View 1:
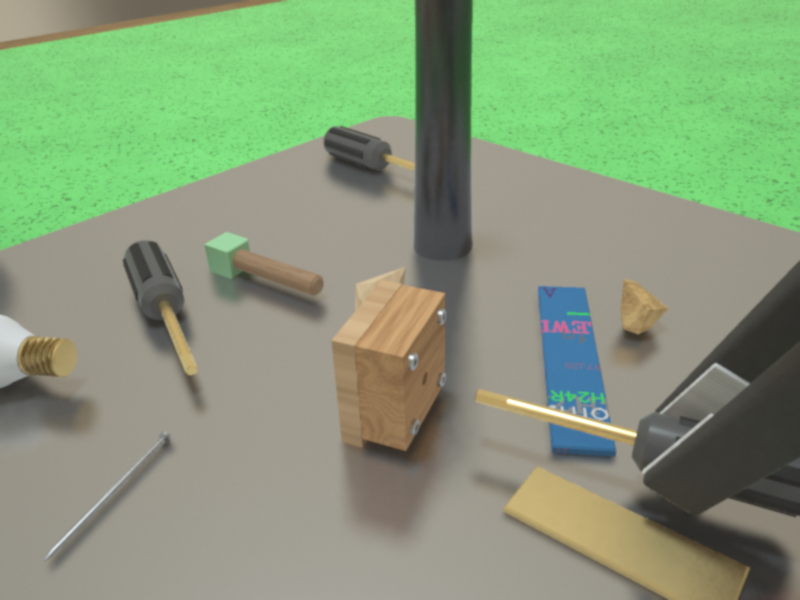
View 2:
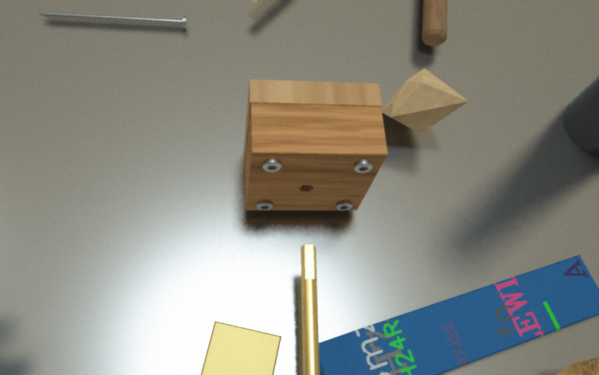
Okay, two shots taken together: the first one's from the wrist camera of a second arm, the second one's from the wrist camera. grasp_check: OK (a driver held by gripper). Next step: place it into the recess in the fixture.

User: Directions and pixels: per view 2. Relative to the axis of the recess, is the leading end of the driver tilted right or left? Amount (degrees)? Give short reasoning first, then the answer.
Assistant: Leading end at (308,246)
30 mm back along its center line: (311,356)
If it were straight, that would be at (315,356)
The difference has a component of 4.4 px left
At about 3.88 px/mm, that's 4.4 / 3.88 = 1.1 mm
Its rear end leans asin(1.1 / 30) = 2° that way, so its leading end points right
So: right, 2°
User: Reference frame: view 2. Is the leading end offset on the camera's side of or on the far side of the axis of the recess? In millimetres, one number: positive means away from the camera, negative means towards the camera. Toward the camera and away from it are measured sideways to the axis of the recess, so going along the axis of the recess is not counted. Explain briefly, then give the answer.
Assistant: View 2: leading end at (308,246), recess at (306,188)
View 1: leading end at (476,395), recess at (424,378)
Let g be the gap along the axis, d the offset away from view 2's camera, and s the offset to the right in view 2
s ≈ -0.5 mm
In view 2 it looks 16.2 mm out along the axis: 0.9 g + 0.43 d = 16.2
In view 1 it looks 1.3 mm across the axis (down is positive): 0.63 d - 0.78 s = 1.3
Solving: g = 17.3 mm, d = 1.4 mm
So: 1.4
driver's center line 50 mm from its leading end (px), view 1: (644,440)
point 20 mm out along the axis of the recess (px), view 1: (485,393)
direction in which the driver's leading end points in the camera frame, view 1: [-0.91, -0.21, 0.37]
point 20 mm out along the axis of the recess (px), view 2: (310,253)
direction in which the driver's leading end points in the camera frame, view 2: [-0.02, -0.90, 0.44]
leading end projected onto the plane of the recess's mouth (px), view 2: (304,190)
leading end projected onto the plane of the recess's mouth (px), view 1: (424,382)
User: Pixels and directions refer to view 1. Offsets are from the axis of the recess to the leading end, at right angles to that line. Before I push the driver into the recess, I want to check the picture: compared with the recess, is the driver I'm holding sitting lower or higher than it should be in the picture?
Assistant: lower
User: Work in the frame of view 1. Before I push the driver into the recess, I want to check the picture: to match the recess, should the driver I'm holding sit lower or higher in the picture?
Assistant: higher
